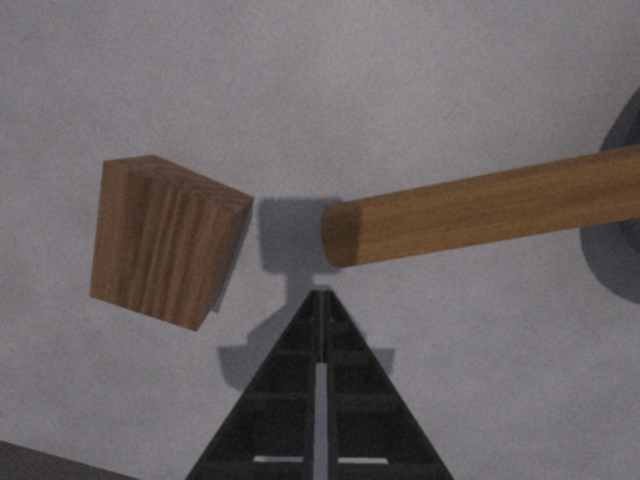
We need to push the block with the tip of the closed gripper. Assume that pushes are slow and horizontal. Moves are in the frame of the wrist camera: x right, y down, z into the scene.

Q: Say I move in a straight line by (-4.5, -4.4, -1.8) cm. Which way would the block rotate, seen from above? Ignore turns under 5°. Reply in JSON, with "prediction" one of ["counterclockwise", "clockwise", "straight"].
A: {"prediction": "counterclockwise"}

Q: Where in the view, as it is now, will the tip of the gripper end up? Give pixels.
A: (212, 204)

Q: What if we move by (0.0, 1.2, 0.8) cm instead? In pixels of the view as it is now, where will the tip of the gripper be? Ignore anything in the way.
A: (321, 321)
